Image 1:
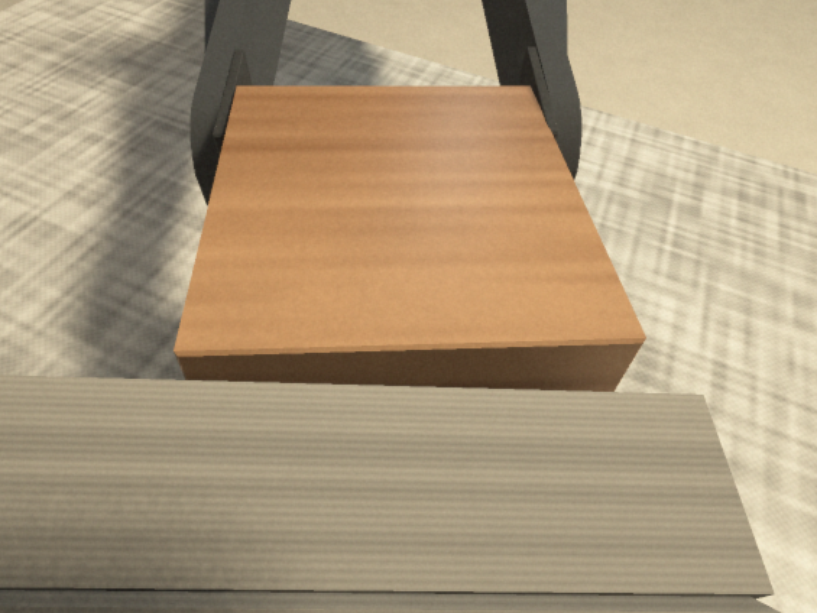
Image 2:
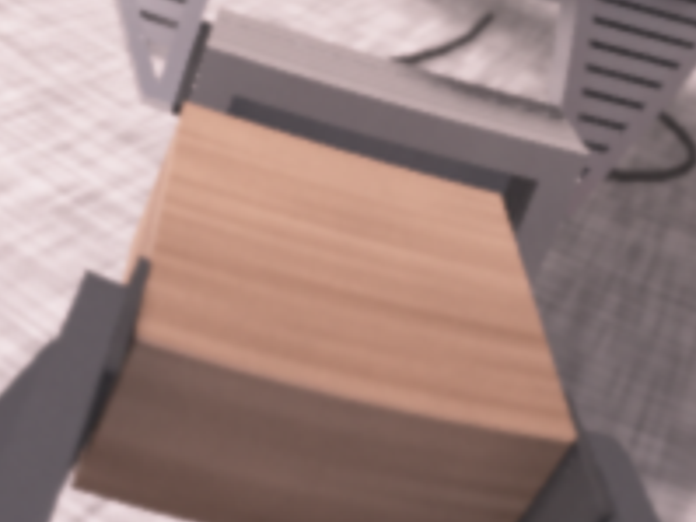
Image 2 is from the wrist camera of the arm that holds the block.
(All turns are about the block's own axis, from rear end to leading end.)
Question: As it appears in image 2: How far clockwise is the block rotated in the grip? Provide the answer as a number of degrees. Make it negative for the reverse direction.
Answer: -2
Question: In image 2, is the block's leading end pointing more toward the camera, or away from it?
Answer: Away
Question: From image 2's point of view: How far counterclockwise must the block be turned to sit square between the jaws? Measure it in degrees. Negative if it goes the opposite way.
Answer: -2
